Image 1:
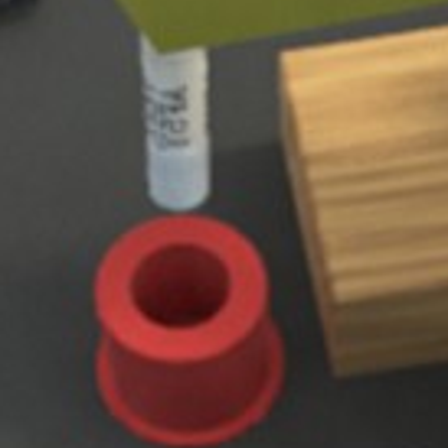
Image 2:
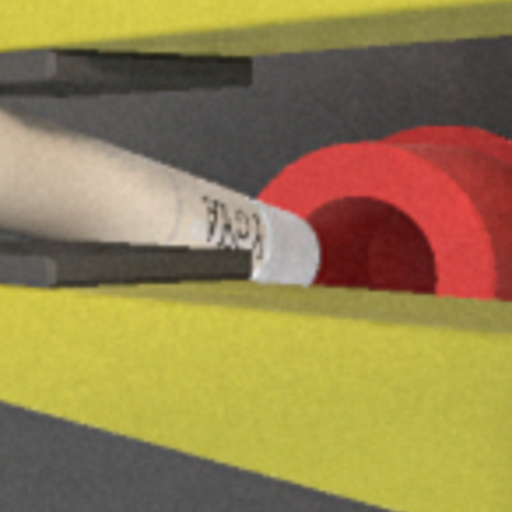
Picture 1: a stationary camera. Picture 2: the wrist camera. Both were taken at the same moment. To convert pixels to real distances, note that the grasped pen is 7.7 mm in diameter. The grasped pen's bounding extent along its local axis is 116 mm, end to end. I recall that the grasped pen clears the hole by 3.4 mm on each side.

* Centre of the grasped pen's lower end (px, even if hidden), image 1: [179, 193]
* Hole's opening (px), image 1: [180, 285]
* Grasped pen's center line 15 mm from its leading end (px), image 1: [176, 112]
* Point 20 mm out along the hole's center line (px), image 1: [170, 207]
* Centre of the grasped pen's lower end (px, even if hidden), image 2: [278, 258]
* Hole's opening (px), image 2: [358, 274]
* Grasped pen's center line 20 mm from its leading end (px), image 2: [172, 224]
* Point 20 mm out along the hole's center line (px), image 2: [266, 285]
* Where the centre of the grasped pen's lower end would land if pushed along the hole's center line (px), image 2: [369, 249]
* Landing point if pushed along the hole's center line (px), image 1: [188, 272]

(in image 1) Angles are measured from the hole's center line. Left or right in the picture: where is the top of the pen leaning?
Right

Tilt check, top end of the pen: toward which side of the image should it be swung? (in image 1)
Left

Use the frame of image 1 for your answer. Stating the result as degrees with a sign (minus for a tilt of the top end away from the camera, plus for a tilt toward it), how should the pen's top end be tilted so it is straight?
+9°

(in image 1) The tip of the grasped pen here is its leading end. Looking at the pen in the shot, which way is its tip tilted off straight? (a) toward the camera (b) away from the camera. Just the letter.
a

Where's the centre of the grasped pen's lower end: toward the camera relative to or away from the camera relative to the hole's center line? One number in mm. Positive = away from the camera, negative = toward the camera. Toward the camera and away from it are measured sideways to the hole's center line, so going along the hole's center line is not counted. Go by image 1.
2.1
